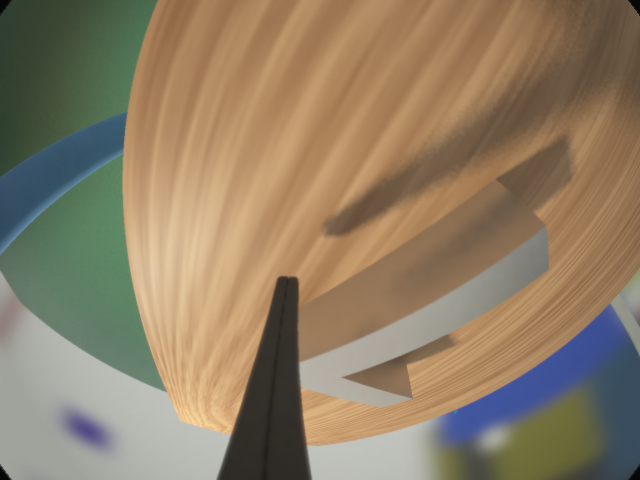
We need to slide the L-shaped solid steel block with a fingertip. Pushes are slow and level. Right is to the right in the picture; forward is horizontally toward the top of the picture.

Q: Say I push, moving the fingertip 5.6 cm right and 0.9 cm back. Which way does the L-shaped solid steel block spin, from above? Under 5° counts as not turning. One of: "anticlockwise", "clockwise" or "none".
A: clockwise
